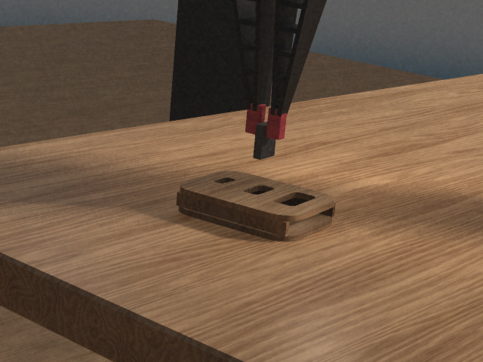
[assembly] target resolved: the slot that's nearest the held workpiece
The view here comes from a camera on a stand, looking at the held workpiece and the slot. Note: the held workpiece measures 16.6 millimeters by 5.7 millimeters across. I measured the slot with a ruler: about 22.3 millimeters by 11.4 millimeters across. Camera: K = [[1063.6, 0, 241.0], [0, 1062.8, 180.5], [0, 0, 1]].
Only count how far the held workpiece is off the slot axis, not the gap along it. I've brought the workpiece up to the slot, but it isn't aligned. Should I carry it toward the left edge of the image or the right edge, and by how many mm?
The left edge, 1 mm
